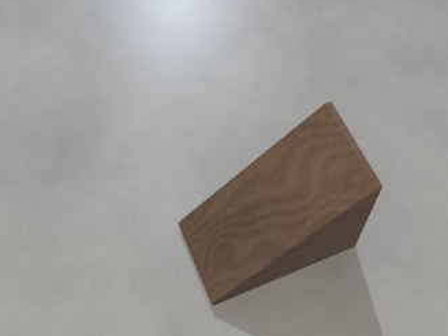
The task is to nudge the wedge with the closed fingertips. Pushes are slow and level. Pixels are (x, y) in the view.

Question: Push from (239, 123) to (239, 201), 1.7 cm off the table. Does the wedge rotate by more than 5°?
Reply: Yes.
